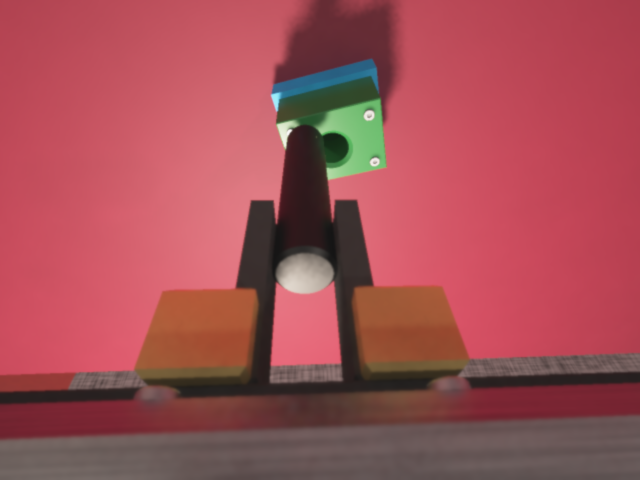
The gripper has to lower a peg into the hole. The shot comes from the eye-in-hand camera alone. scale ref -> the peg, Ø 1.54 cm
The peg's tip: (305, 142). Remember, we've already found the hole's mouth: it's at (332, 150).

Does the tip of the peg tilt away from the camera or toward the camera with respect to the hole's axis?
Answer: away
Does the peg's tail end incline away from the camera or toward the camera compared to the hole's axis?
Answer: toward
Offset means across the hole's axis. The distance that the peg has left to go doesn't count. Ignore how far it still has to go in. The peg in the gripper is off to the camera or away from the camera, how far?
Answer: To the camera, 10.2 mm.
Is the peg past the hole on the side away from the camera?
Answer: No
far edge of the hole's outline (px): (333, 165)
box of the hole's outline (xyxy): [315, 134, 349, 165]
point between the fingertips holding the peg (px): (304, 223)
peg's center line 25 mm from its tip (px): (305, 170)
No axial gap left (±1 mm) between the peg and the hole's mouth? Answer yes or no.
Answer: no
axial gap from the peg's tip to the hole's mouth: 9.4 mm
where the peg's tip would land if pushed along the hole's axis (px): (304, 131)
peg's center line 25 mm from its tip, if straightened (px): (305, 177)
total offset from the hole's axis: 15.4 mm
